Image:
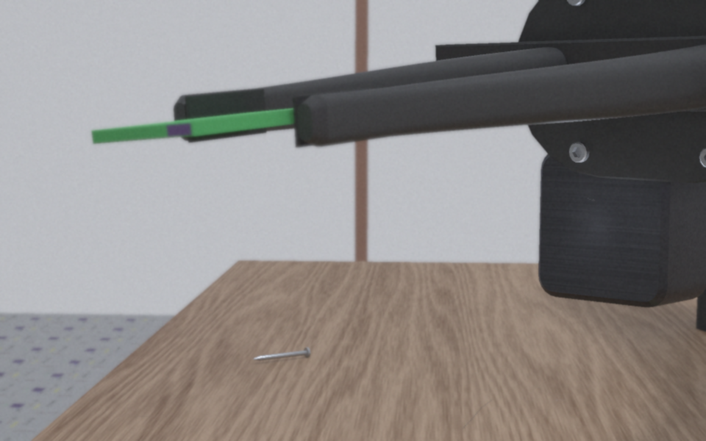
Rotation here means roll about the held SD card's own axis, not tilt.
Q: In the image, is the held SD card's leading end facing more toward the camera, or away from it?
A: Toward

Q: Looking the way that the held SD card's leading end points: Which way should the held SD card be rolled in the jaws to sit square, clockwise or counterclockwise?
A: Counterclockwise
